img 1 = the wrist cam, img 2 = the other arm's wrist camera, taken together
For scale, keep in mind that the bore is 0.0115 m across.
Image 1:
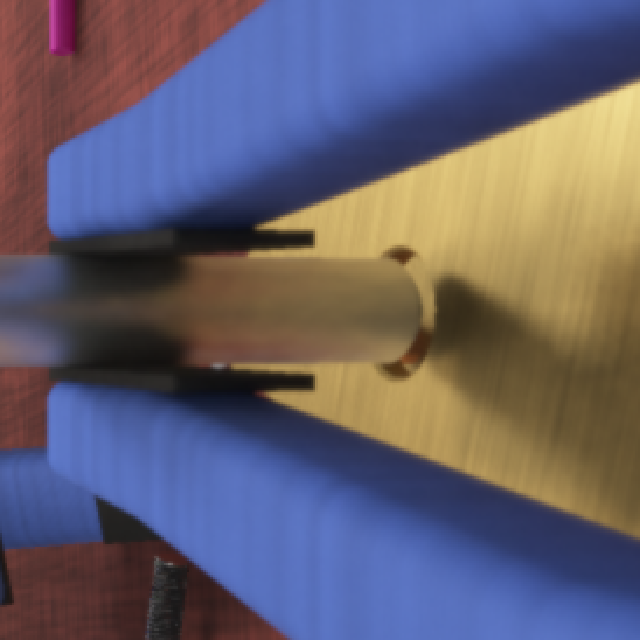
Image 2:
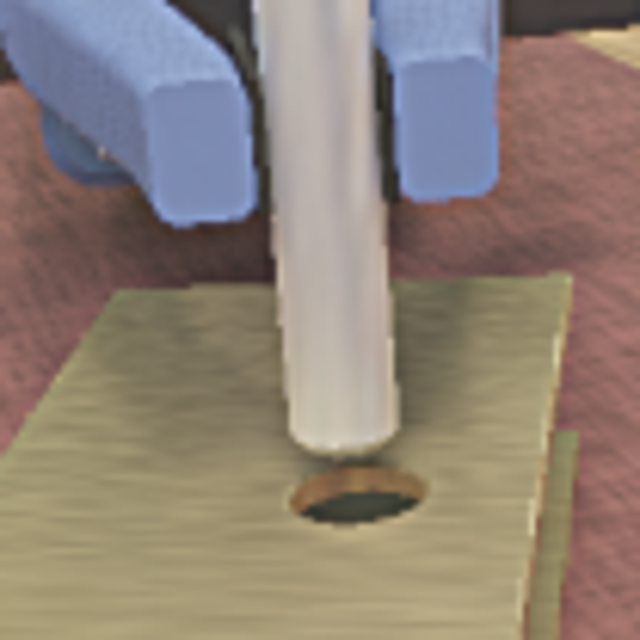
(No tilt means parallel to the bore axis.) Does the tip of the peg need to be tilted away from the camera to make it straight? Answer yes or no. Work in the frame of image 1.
no

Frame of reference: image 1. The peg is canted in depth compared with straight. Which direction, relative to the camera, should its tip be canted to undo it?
Toward the camera

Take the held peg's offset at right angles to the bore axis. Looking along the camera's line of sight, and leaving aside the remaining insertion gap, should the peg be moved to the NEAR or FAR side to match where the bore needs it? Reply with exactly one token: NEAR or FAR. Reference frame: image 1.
FAR

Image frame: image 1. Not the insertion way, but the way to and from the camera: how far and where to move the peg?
5 mm farther from the camera

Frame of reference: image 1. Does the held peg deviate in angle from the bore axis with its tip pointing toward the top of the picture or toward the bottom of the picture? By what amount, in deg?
up, 2°
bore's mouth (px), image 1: (396,313)
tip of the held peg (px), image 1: (400,310)
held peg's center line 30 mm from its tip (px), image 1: (81,310)
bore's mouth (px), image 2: (357,491)
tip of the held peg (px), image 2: (345,443)
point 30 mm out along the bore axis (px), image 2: (322,143)
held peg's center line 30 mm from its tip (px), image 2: (318,92)
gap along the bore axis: 0.2 cm
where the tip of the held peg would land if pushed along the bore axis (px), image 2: (348,468)
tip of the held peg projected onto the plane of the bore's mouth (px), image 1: (425,311)
